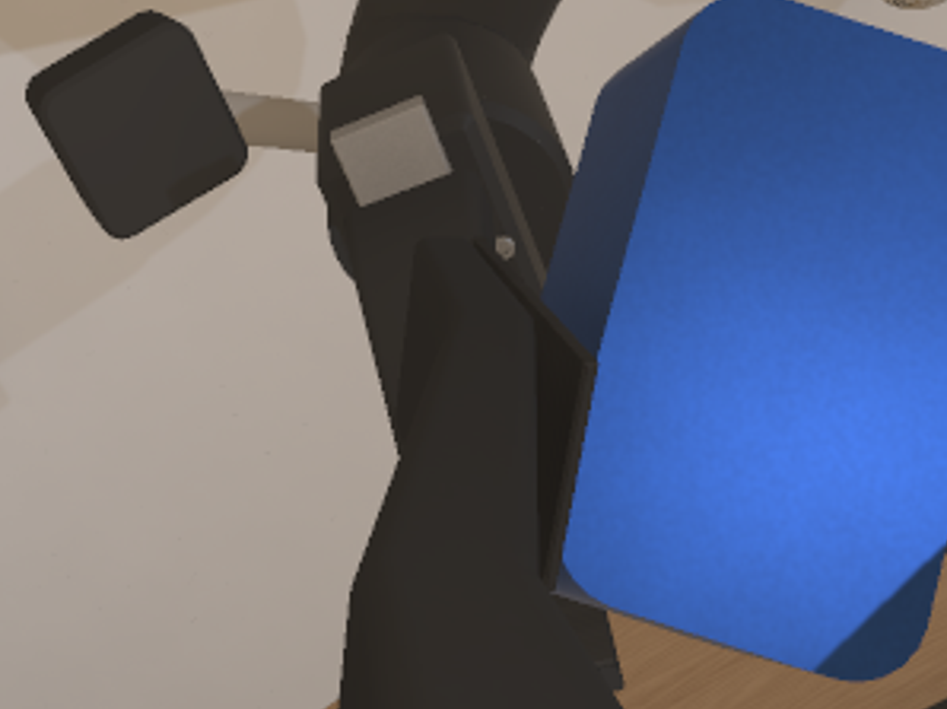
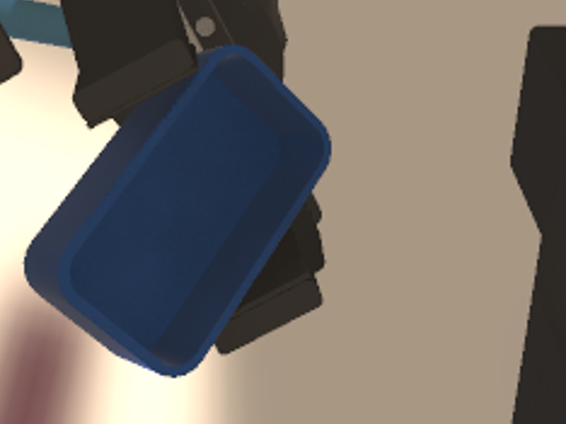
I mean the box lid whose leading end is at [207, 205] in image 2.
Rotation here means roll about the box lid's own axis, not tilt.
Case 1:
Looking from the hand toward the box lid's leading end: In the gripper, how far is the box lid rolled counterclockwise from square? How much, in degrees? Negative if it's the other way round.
-18

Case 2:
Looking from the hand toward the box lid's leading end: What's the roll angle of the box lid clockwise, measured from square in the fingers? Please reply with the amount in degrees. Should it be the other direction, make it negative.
18

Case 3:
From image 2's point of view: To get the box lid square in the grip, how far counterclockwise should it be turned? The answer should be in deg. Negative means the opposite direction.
-18
